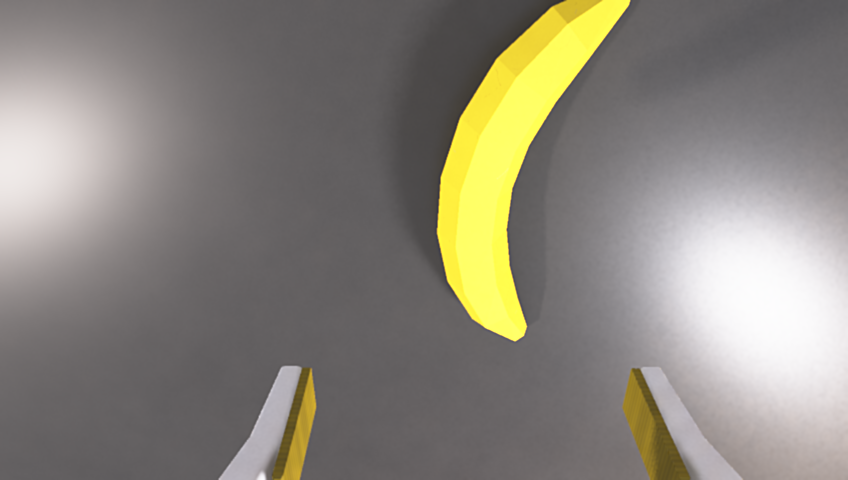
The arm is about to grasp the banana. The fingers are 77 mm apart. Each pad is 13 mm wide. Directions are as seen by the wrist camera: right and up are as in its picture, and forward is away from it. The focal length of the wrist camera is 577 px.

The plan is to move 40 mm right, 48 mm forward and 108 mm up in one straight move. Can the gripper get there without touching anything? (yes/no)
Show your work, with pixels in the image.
Path of the gripper's tip: (469, 387) to (579, 24)
Height above the table: 109 mm to 14 mm
Nothing is in the way.
Answer: yes

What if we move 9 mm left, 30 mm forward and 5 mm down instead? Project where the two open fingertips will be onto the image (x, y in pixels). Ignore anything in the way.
(302, 378) and (559, 379)
